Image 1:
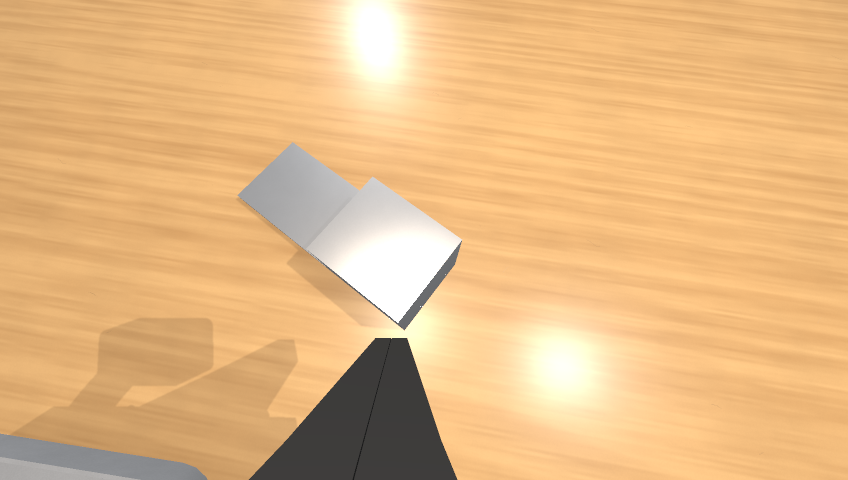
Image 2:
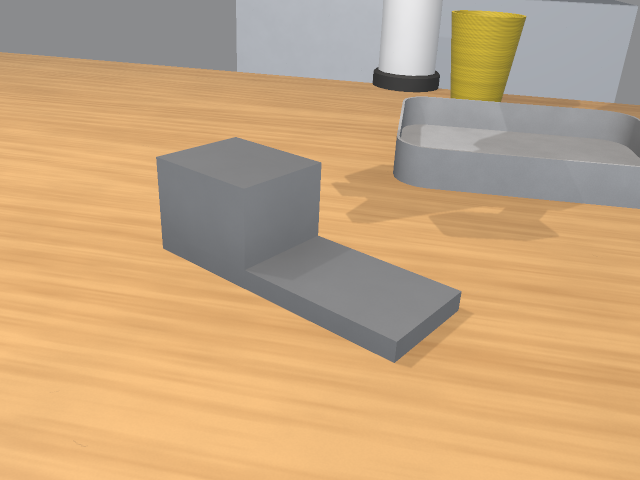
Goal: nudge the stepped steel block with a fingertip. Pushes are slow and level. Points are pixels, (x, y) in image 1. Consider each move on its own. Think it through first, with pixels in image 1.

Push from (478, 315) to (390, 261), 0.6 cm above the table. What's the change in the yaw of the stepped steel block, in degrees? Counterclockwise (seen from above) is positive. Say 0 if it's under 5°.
Center of mass: (370, 244)
The line of the push goes through the center of mass.
That leaves almost no lever to turn it.
Answer: 0

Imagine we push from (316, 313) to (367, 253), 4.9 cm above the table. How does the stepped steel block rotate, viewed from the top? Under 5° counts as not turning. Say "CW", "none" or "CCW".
Center of mass: (370, 244)
Looking along the push, its line passes 1.1 cm right of the center of mass.
Pushing on the right turns it counterclockwise.
Answer: CCW
